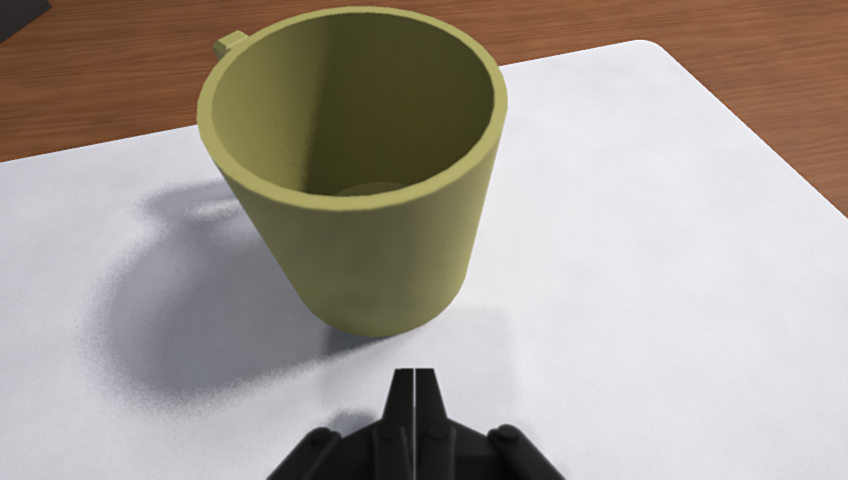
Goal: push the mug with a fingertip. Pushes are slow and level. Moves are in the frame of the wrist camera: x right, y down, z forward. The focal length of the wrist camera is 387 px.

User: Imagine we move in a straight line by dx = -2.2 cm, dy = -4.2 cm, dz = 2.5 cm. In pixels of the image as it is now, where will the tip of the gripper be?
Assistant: [358, 251]

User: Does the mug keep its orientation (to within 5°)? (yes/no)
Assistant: no

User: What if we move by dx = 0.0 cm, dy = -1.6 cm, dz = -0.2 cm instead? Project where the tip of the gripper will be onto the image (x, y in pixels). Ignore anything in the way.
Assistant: [414, 338]

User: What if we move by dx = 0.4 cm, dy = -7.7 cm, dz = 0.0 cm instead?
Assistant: [428, 141]

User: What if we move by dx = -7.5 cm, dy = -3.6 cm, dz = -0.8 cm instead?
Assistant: [157, 272]

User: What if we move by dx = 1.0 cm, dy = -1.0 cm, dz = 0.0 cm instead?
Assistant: [447, 354]
